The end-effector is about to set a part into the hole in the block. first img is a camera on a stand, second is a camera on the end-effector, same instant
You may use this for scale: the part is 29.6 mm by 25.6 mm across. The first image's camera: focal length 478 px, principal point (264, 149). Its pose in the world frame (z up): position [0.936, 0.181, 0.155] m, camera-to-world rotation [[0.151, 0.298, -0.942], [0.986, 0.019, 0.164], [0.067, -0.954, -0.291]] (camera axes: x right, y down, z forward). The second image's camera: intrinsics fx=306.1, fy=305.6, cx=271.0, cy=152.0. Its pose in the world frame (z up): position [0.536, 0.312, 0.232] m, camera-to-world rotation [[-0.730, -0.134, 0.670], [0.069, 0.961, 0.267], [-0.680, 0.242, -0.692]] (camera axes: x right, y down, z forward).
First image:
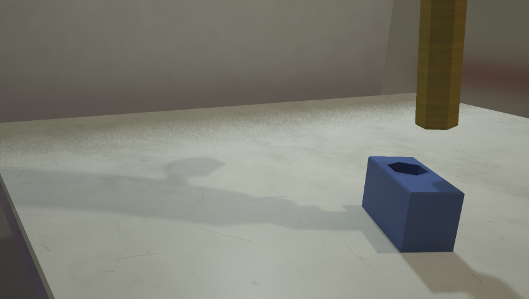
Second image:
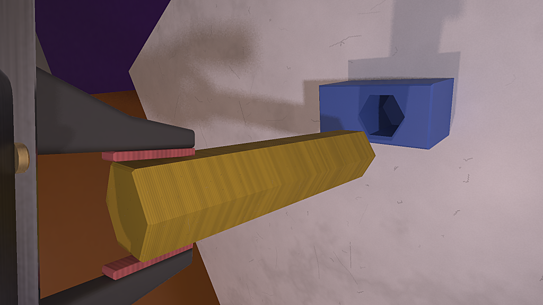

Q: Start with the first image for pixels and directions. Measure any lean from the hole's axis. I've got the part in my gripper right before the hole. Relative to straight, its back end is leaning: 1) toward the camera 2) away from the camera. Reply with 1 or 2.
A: 1
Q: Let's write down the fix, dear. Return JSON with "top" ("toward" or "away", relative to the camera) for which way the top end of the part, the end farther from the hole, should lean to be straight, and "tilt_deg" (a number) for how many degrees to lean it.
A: {"top": "away", "tilt_deg": 3}
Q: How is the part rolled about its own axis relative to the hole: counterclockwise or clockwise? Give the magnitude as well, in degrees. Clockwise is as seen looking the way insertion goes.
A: counterclockwise, 2°
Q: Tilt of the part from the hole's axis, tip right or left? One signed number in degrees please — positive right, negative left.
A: 6
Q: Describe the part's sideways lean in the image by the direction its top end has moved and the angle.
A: Left, 6°
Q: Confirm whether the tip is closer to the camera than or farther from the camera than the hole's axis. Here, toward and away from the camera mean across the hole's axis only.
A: farther
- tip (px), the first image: (436, 125)
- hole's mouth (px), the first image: (407, 168)
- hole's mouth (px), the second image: (380, 115)
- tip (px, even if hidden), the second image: (351, 152)
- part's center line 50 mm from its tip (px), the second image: (298, 166)
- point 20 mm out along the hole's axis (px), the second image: (365, 121)
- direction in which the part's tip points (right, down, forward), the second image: [0.68, -0.13, 0.72]
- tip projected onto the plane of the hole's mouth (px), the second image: (377, 140)
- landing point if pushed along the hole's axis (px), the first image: (428, 169)
